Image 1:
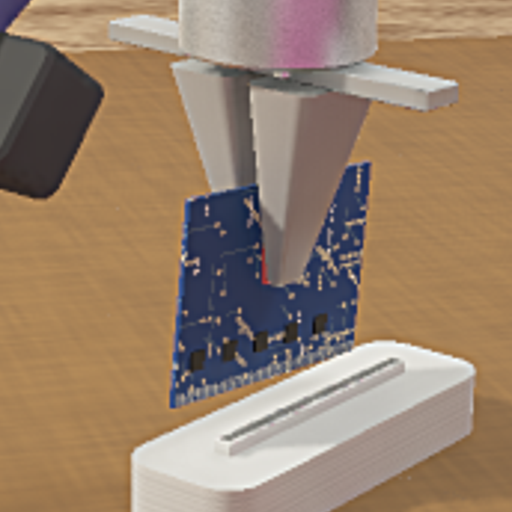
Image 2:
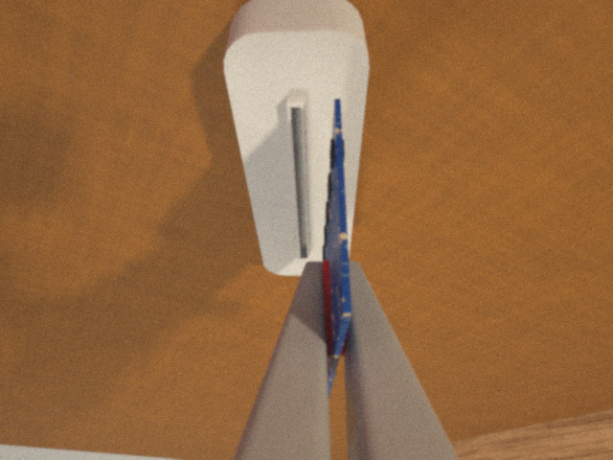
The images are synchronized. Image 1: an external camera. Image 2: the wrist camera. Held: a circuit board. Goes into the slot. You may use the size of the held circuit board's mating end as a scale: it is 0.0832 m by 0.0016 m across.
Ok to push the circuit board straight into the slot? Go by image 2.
No. Swing the circuit board's rear end 4 degrees to the near side, pivoting on its leading end. Move the circuit board 10.7 mm left and 10.4 mm to the far side. Then push it straight in.
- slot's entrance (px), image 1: (314, 397)
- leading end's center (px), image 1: (265, 378)
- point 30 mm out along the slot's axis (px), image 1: (318, 303)
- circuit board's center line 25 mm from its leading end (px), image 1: (272, 298)
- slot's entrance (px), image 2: (300, 198)
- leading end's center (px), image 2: (329, 193)
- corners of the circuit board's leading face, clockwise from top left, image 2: (334, 104), (339, 104), (326, 249), (322, 249)
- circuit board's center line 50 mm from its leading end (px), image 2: (333, 329)
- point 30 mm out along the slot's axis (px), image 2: (300, 264)
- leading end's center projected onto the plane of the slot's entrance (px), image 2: (328, 179)
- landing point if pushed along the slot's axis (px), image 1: (265, 398)
